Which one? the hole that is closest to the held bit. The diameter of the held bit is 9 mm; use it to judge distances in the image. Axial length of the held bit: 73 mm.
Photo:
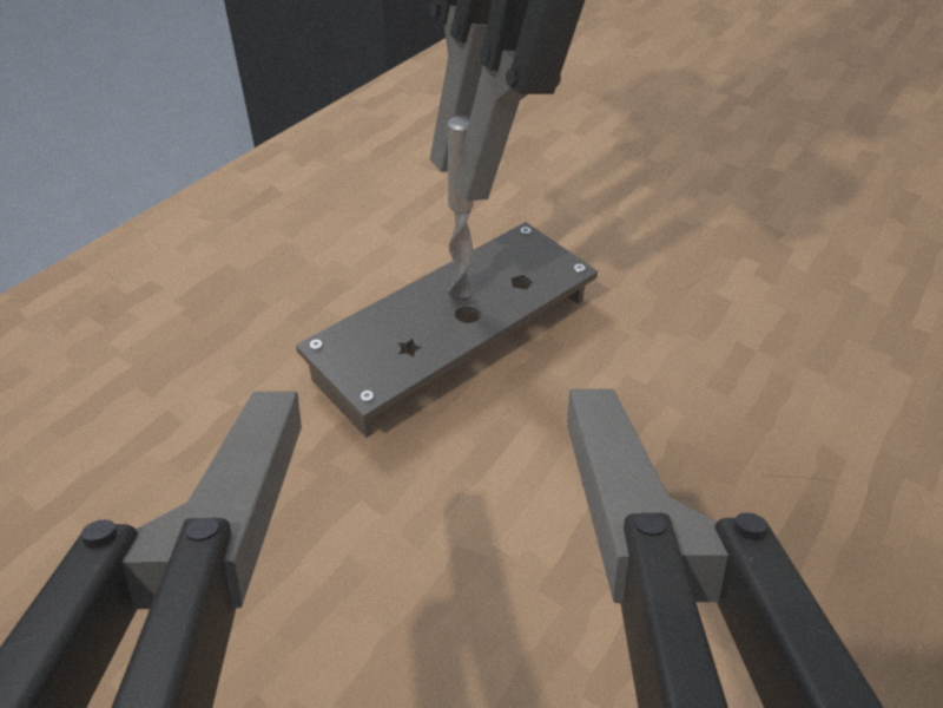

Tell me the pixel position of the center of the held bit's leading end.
(459,294)
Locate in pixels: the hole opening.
(467,313)
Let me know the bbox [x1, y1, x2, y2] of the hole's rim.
[455, 305, 480, 322]
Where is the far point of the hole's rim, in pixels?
(468,305)
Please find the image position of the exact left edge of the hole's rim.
(455,313)
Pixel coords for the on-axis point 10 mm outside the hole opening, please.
(468,294)
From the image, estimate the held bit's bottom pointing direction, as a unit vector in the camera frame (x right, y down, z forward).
[-0.01, 0.72, 0.70]
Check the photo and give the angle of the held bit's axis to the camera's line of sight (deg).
50 degrees
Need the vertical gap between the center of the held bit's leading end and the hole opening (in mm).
1 mm
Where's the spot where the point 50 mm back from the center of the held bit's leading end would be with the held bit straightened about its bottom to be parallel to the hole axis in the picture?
(462,186)
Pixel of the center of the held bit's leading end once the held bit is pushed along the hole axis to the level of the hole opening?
(459,297)
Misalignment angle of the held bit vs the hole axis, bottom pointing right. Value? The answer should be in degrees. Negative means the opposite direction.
1
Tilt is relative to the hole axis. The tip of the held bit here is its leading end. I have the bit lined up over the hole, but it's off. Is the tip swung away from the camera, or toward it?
Toward the camera.
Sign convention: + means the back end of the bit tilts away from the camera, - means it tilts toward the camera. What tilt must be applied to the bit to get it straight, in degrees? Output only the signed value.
-3
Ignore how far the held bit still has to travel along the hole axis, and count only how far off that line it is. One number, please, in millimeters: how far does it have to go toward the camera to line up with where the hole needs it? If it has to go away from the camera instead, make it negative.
+9 mm
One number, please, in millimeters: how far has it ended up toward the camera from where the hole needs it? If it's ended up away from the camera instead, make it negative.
-9 mm
